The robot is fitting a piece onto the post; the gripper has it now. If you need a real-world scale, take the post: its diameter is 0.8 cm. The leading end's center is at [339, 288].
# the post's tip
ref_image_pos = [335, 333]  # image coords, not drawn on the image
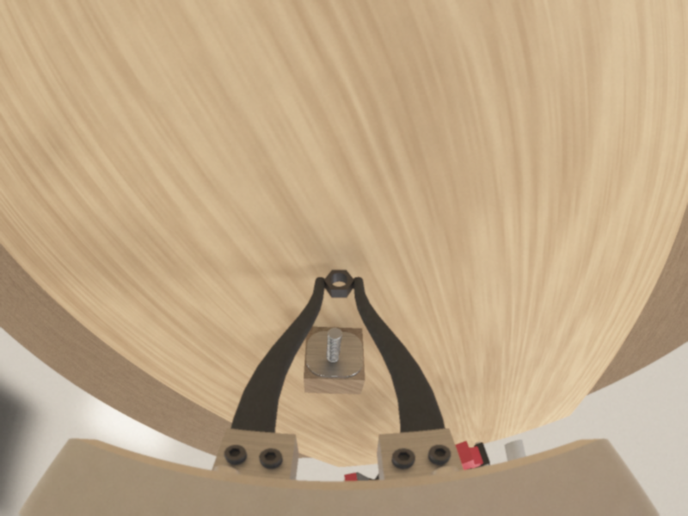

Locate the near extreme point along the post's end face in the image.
[334, 339]

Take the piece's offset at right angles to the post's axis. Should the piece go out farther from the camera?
No

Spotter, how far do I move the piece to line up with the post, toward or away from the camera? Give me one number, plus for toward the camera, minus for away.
+10.7 mm

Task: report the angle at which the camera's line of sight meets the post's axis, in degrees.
34

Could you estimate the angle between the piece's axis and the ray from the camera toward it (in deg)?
39

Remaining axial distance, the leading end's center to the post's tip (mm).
25.0 mm

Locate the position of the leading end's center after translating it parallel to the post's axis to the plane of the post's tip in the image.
[336, 317]

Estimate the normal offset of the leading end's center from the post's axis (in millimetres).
10.7
